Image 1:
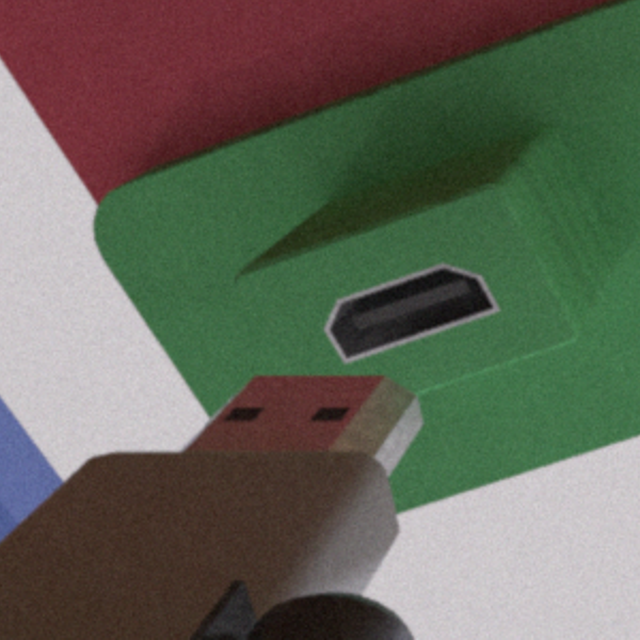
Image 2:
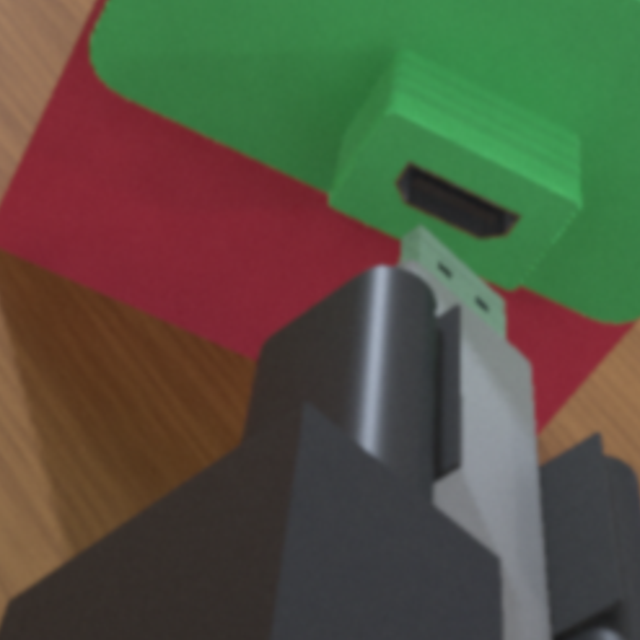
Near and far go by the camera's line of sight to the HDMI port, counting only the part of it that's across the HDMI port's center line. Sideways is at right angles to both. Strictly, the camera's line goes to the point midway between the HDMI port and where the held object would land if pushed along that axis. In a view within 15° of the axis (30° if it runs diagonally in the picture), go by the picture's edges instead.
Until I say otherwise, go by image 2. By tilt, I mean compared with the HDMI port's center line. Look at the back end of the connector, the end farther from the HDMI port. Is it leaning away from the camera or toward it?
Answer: Toward it

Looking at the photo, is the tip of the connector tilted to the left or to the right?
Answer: To the left.

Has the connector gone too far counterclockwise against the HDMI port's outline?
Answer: No

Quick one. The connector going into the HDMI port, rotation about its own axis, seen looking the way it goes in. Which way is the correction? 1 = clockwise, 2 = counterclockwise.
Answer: 2
